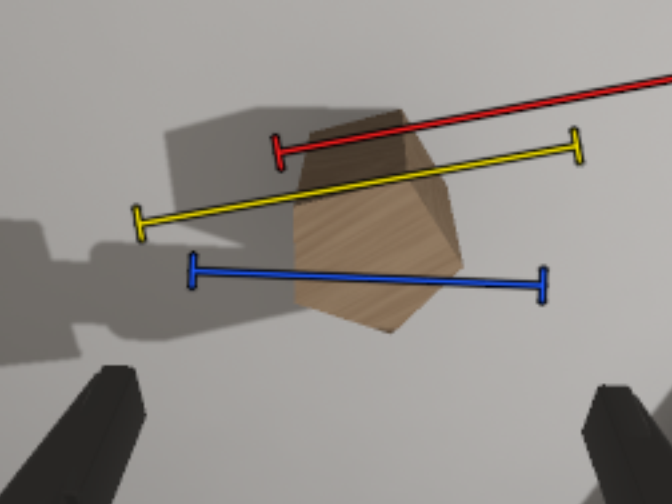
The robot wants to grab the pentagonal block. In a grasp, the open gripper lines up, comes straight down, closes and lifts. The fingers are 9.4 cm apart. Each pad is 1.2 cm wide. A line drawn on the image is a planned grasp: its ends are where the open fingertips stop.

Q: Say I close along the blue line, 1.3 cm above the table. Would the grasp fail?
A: Yes
